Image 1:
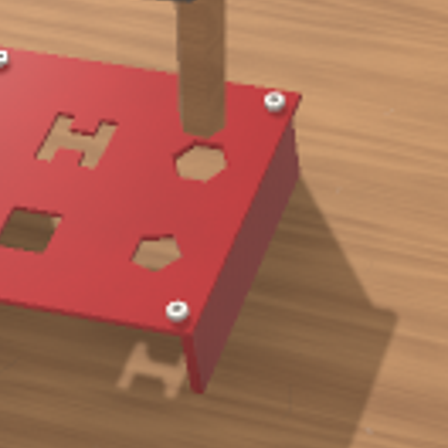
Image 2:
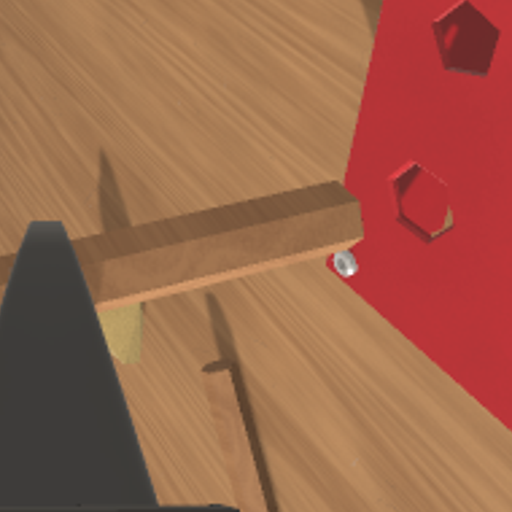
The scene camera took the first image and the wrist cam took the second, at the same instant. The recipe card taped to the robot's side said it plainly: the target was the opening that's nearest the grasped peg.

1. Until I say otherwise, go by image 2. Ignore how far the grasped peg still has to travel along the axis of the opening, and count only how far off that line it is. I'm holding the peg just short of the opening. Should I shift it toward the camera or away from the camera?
I should shift it toward the camera.
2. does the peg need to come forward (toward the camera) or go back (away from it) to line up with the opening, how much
forward, 1 mm
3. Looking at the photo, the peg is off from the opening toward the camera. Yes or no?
No
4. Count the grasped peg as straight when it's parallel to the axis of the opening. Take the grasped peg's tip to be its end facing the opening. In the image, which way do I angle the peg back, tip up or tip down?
Tip up
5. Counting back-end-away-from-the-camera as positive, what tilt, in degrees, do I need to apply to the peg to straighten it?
-4.0 degrees
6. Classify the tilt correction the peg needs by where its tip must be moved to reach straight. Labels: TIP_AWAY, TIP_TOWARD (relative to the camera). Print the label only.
TIP_AWAY
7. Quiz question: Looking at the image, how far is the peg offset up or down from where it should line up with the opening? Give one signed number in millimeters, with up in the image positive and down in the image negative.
+2 mm
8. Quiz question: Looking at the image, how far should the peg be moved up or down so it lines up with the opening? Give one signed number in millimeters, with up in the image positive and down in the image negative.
-2 mm
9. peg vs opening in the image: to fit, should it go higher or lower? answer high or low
low
